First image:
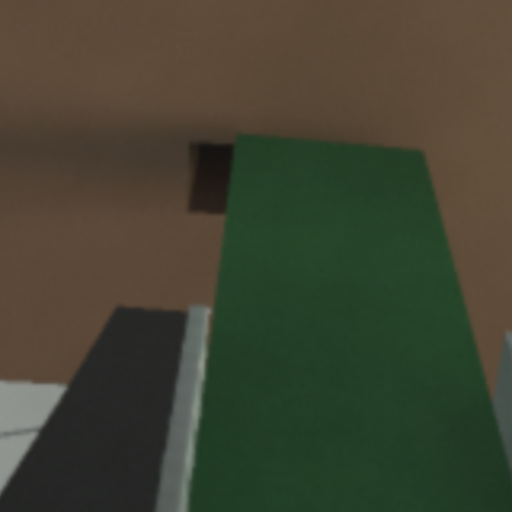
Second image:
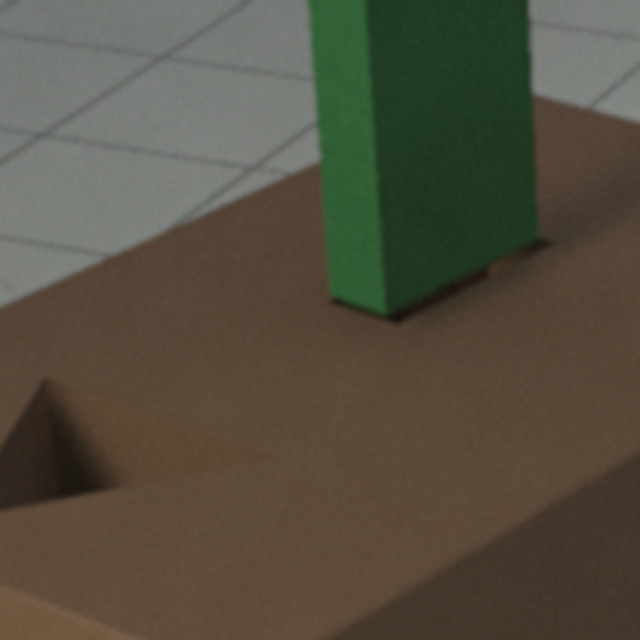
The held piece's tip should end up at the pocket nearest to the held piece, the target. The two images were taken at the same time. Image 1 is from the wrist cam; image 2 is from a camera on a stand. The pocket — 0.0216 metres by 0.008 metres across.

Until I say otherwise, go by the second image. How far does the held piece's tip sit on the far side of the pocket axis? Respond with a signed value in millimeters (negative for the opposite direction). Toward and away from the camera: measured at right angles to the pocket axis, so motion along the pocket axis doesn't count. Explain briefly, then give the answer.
The second image: tip at (436, 275), pocket at (443, 271)
The first image: tip at (327, 167), pocket at (287, 184)
Let g be the gap along the axis, d the offset away from the second image's camera, and s the offset to the right in the second image
s ≈ -0.6 mm
In the second image it looks -0.3 mm out along the axis: 0.92 g + 0.39 d = -0.3
In the first image it looks 4.2 mm across the axis (right is positive): -0.78 d - 0.62 s = 4.2
Solving: g = 1.8 mm, d = -4.9 mm
=> -4.9

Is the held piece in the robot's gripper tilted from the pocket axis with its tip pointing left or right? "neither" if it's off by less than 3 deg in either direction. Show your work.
Tip at (436, 275)
20 mm back along its center line: (423, 49)
If it were straight, that would be at (423, 49)
The difference has a component of 0.0 px right
At about 12.14 px/mm, that's 0.0 / 12.14 = 0.0 mm
Its rear end leans asin(0.0 / 20) = 0° that way
=> neither

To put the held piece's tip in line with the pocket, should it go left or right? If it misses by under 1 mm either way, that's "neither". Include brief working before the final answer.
Tip at (436, 275), pocket at (443, 271)
Gap along the axis ≈ 1.7 mm
Pushed straight in, it lands at (437, 294)
Its miss has a component of 7.3 px left
Scale that way ≈ 11.58 px/mm
Offset = 7.3 / 11.58 = 0.6 mm
=> neither

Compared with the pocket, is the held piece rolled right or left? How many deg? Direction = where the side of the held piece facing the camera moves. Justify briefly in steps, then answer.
Across its tip, its midline runs from (417, 269) to (456, 282)
Matched to the pocket, that would run from (417, 269) to (456, 281)
So it's rolled about 1° left
=> 1 deg left
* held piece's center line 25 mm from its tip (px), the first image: (332, 252)
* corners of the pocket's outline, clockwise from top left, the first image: (189, 141), (389, 155), (382, 225), (186, 212)
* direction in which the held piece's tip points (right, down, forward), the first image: [-0.01, -0.44, 0.90]
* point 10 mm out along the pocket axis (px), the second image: (437, 162)
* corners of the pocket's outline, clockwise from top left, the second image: (326, 301), (487, 222), (556, 242), (398, 324)
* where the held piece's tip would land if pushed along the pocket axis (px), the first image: (326, 162)
